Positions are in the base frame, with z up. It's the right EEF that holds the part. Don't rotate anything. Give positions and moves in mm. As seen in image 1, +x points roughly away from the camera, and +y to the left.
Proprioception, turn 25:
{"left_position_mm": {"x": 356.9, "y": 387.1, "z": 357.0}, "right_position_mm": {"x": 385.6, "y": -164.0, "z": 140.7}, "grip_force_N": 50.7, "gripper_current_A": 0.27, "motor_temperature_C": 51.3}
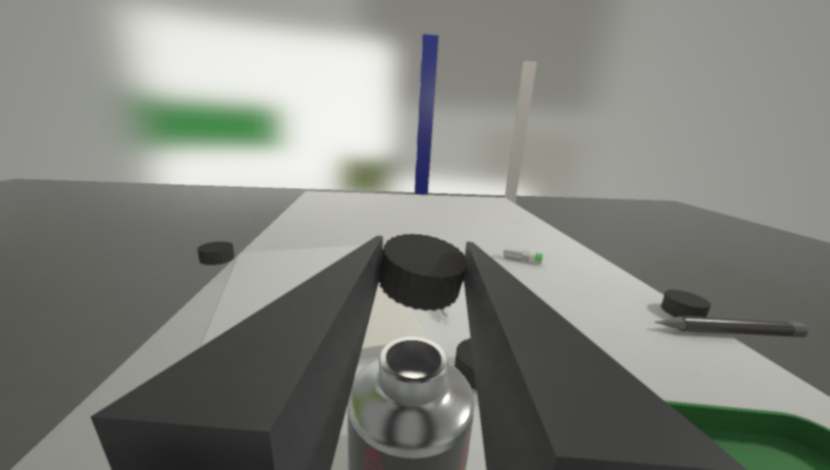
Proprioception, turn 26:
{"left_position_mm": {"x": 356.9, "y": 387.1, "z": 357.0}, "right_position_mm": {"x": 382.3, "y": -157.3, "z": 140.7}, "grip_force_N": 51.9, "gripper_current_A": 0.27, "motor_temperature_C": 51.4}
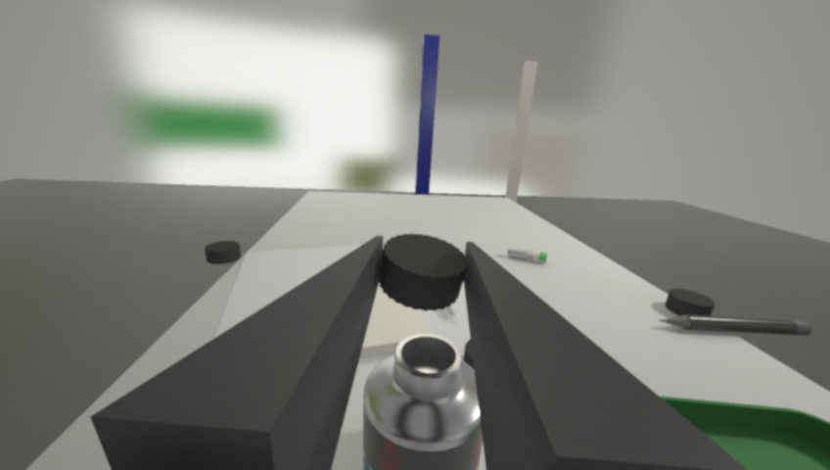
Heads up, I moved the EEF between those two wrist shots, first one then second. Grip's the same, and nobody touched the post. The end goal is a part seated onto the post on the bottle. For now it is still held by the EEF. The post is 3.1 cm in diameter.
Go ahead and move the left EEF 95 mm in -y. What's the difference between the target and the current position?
{"x": 0.0, "y": -95.0, "z": 0.0}
